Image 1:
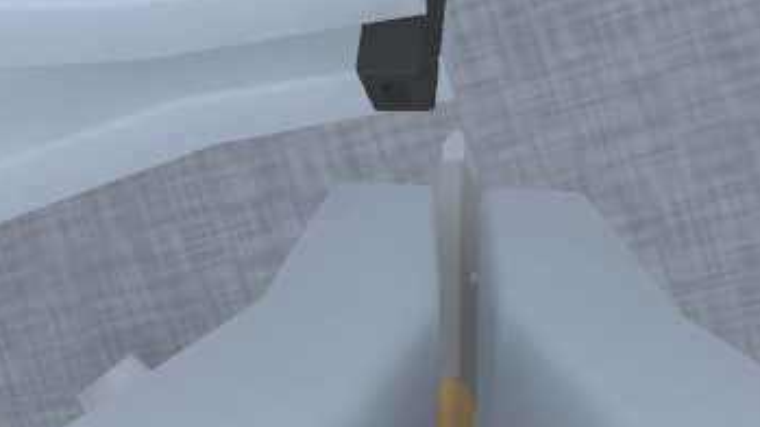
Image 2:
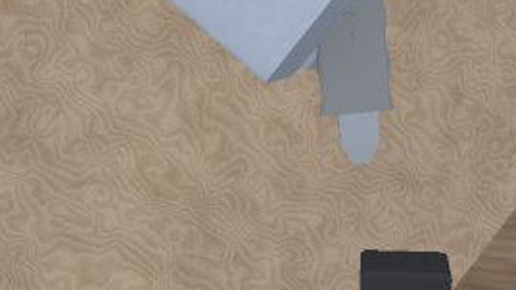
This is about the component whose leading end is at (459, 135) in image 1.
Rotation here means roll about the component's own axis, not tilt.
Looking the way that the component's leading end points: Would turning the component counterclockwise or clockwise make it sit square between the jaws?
Clockwise
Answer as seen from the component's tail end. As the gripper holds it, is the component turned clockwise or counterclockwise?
Counterclockwise
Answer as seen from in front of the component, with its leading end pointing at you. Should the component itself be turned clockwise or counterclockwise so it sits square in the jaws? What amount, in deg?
Counterclockwise, 19.0°
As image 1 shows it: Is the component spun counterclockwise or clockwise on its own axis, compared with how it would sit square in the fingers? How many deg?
Counterclockwise, 19.0°
